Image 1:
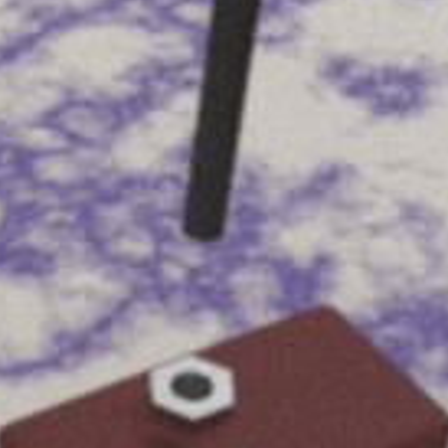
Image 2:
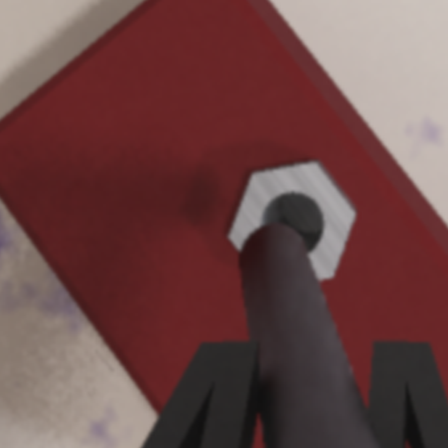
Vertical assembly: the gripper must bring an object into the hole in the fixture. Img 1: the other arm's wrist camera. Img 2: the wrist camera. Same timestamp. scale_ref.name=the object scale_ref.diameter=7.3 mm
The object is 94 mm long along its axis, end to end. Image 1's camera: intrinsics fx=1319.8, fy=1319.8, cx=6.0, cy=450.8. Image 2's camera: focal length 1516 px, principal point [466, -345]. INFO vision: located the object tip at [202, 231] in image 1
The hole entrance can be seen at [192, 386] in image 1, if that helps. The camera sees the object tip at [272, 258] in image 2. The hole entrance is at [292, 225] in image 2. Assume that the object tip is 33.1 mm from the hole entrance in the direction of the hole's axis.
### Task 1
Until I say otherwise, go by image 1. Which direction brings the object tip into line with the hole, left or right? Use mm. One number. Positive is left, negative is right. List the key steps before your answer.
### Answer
Leading end at [202, 231], hole at [192, 386]
Gap along the axis ≈ 33.1 mm
Pushed straight in, it lands at [187, 379]
Its miss has a component of 5.6 px left
Scale that way ≈ 5.58 px/mm
Offset = 5.6 / 5.58 = 1.0 mm
So: -1.0

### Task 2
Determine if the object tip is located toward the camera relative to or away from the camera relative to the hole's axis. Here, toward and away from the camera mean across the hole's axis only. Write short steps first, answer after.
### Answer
Leading end at [202, 231], hole at [192, 386]
Gap along the axis ≈ 33.1 mm
Pushed straight in, it lands at [187, 379]
Its miss has a component of 6.3 px away from the camera
Scale that way ≈ 3.78 px/mm
Offset = 6.3 / 3.78 = 1.7 mm
So: Away

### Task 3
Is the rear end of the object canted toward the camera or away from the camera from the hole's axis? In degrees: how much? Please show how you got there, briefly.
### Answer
If it were straight, the object would be seen about 54° from end-on
It's seen about 63° from end-on
Its rear end leans 63 - 54 = 9° away from the camera, so its leading end points toward the camera
So: Away, 9°
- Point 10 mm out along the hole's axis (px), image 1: [196, 344]
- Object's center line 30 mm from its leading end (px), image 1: [229, 50]
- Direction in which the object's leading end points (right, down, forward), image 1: [-0.04, 0.80, 0.60]
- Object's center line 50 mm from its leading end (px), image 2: [305, 388]
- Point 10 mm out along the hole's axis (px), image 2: [283, 237]
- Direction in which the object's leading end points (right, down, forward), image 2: [-0.17, 0.19, 0.97]
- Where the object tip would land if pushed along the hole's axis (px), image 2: [305, 216]

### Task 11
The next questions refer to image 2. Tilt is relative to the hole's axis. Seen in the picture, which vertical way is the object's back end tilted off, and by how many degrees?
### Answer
Down, 2°

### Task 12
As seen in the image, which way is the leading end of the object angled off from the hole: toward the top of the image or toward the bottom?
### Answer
top
